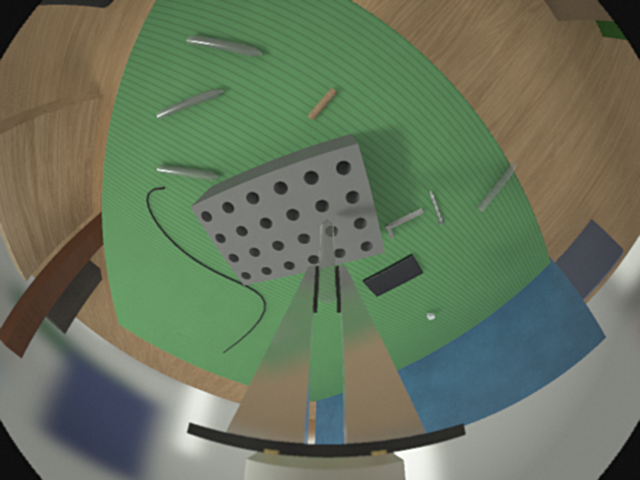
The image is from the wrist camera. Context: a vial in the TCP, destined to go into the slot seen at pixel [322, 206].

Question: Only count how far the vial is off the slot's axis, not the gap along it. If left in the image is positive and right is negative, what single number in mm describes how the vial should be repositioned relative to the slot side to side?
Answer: +4.6 mm
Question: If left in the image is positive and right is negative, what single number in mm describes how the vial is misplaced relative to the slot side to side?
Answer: -4.6 mm
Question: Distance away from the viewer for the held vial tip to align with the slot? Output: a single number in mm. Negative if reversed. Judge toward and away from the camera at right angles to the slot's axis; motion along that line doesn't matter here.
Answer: -9.6
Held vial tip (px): (327, 220)
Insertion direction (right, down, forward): [0.02, -0.58, 0.81]
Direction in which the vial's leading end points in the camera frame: [0.02, -0.58, 0.81]
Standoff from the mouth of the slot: 9.8 mm
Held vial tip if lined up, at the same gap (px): (321, 211)
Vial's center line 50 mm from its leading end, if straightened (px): (327, 255)
